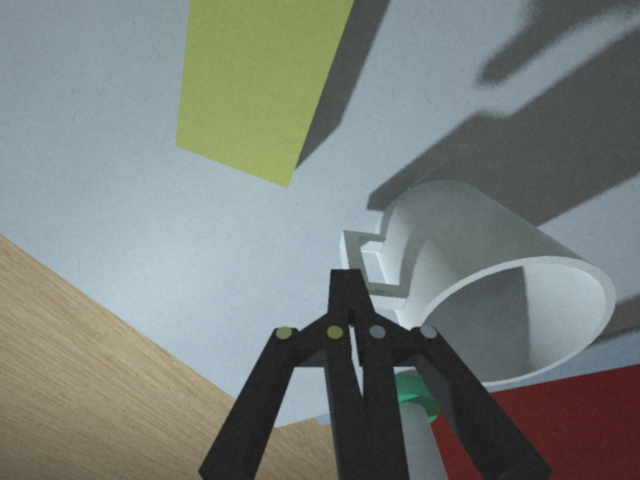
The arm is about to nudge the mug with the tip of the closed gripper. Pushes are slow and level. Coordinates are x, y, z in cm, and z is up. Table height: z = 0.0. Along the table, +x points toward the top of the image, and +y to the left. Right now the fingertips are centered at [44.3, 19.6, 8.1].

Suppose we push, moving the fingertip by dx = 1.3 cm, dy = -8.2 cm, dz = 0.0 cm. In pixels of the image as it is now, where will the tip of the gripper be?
[550, 252]

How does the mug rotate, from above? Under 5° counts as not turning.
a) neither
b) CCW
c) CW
c

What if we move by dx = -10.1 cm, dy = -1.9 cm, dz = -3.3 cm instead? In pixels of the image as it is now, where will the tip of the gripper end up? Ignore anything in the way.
[360, 354]

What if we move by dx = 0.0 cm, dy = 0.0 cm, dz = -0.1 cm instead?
[344, 275]
